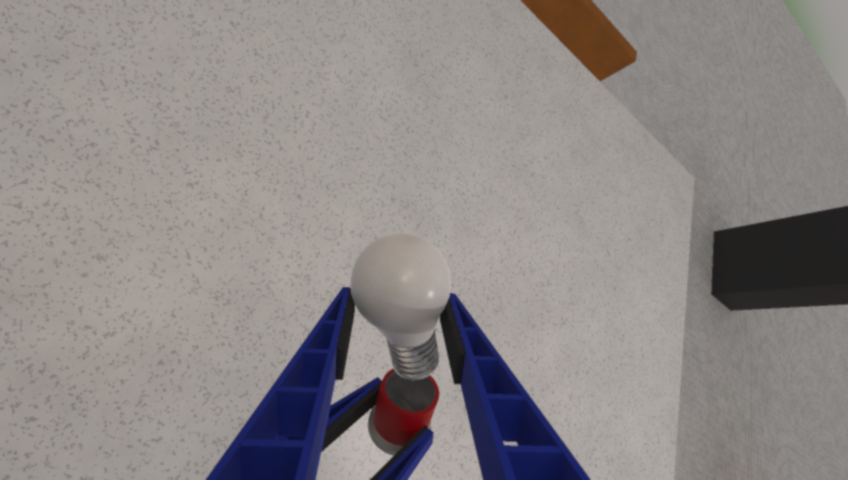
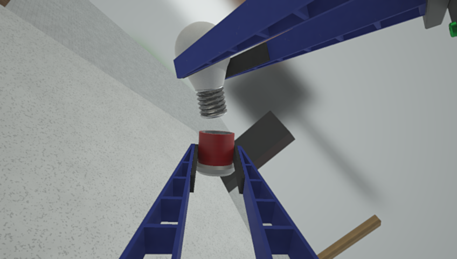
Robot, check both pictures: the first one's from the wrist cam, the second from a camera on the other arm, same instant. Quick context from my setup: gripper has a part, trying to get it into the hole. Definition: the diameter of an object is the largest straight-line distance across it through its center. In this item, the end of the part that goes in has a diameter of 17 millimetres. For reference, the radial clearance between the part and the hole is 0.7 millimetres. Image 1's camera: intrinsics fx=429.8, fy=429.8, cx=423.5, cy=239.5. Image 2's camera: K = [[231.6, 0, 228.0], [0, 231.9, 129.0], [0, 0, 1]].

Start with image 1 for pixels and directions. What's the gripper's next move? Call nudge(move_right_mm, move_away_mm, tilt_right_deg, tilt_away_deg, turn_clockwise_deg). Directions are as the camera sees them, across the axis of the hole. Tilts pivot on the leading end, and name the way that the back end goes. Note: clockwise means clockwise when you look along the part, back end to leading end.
nudge(0.9, -3.1, 19, 5, 0)
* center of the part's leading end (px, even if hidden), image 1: [416, 362]
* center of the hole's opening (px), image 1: [410, 389]
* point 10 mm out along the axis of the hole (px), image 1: [416, 370]
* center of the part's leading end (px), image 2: [213, 114]
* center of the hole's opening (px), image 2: [216, 132]
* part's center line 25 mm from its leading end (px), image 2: [206, 72]
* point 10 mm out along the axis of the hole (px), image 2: [217, 115]
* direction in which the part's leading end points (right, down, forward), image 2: [0.14, 0.93, 0.35]
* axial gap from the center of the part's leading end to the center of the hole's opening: 11 mm
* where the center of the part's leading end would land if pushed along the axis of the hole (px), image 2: [212, 131]
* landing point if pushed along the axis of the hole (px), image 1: [410, 381]
